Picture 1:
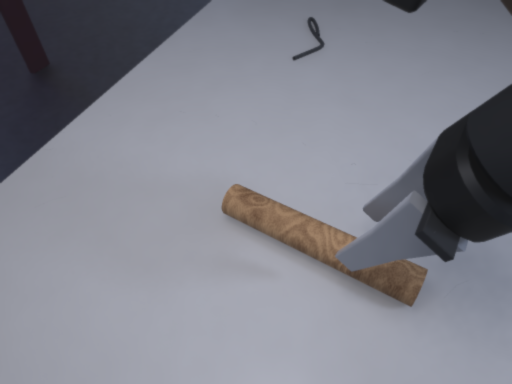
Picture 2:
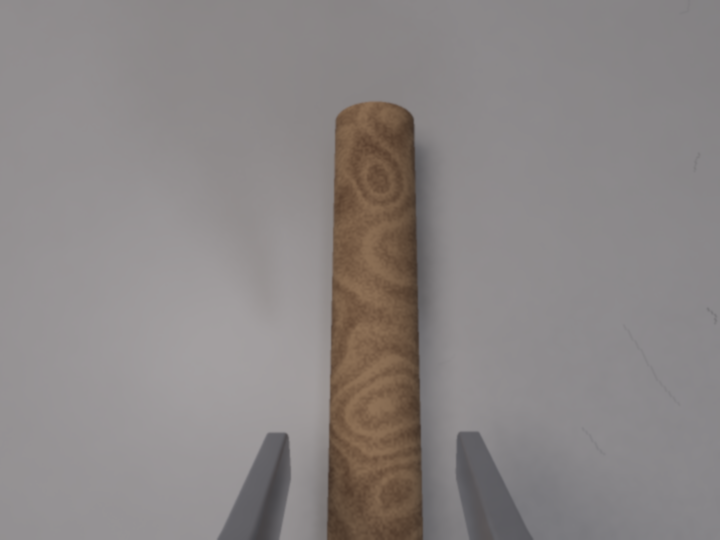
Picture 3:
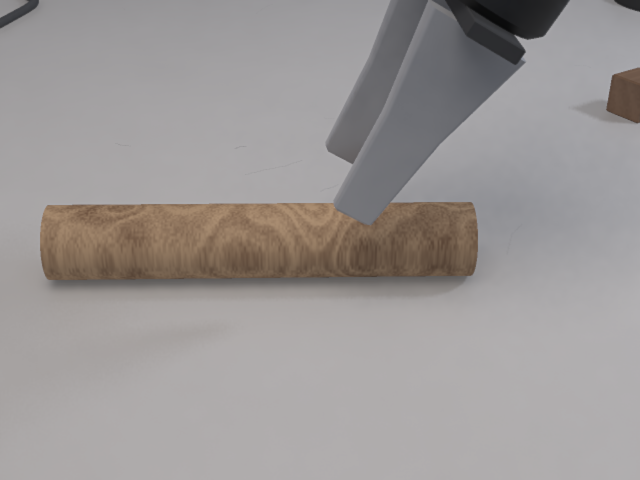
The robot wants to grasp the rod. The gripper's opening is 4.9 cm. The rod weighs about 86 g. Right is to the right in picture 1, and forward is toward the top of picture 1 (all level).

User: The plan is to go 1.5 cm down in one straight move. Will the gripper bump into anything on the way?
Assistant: No
